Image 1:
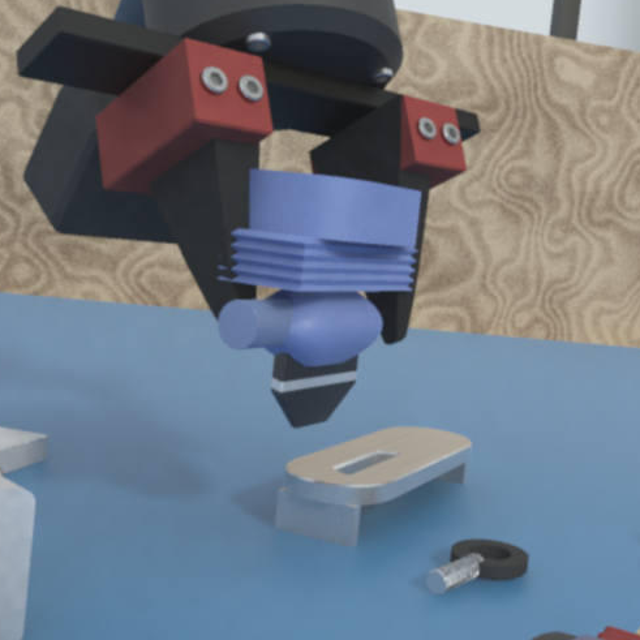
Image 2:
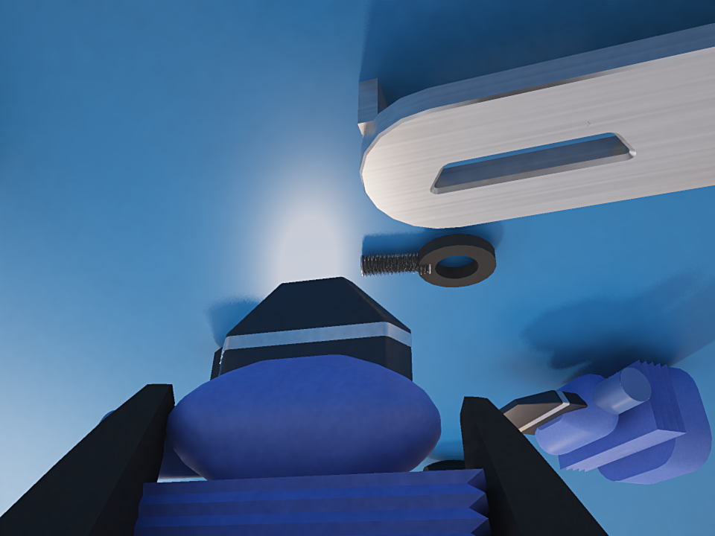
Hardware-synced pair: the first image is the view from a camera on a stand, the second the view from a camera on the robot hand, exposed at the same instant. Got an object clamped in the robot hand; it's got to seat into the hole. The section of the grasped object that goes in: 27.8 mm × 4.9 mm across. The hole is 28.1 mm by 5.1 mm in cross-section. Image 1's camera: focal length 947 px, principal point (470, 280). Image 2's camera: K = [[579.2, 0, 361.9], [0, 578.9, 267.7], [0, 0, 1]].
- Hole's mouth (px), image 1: (366, 460)
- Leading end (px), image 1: (307, 424)
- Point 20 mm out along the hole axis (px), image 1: (375, 380)
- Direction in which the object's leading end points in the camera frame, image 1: [-0.11, 0.99, 0.05]
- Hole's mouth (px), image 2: (527, 163)
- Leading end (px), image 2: (313, 283)
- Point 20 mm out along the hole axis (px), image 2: (550, 281)
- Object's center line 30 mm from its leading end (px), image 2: (298, 498)
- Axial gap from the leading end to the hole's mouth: 14.2 mm
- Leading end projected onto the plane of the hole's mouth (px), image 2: (318, 207)
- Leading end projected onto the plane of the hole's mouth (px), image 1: (300, 489)
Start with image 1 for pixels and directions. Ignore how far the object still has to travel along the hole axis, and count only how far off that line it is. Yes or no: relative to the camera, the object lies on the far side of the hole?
No
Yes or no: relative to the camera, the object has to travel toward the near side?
No
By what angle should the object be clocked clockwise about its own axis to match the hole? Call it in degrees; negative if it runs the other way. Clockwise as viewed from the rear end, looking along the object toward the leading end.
-4
